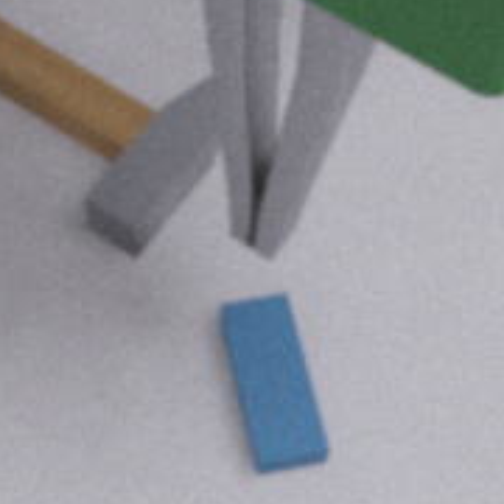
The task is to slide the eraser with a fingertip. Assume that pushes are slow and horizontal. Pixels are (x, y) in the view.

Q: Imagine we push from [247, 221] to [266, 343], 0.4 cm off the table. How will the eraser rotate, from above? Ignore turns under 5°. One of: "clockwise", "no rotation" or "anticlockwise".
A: no rotation
